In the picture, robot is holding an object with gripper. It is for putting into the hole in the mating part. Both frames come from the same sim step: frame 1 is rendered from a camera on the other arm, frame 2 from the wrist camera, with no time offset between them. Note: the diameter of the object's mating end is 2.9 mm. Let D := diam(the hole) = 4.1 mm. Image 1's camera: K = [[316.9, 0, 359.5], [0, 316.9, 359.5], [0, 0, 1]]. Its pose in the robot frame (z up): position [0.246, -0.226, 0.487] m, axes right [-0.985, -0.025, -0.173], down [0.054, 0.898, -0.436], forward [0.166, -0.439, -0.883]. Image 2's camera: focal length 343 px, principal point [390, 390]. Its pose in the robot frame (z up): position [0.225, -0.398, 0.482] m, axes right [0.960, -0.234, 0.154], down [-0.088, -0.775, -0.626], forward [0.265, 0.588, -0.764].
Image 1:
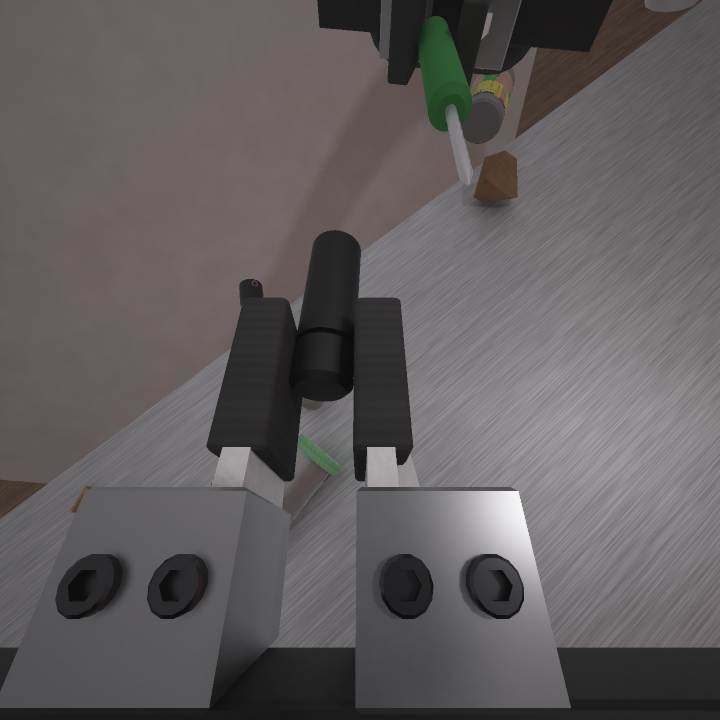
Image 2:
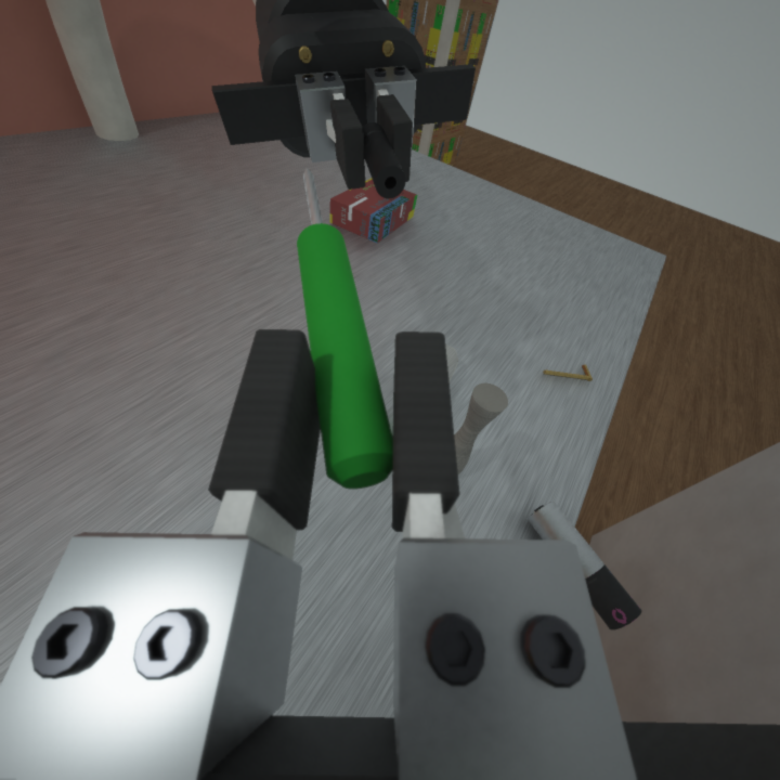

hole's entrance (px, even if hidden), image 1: [336, 251]
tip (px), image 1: [468, 185]
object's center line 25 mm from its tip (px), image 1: [454, 127]
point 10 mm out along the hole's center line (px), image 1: [340, 222]
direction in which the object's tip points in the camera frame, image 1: [-0.04, 0.85, -0.52]
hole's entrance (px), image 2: [390, 182]
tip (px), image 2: [306, 169]
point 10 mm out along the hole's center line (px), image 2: [397, 199]
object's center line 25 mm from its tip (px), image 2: [316, 219]
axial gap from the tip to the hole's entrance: 7.9 mm
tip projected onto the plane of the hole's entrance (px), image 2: [304, 155]
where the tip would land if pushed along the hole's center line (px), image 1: [474, 209]
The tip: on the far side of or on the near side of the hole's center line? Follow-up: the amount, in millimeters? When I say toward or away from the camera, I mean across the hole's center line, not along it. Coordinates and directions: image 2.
16.5 mm to the near side
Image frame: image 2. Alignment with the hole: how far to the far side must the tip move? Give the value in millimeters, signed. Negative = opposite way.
16.5
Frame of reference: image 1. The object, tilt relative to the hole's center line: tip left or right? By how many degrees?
0.0°
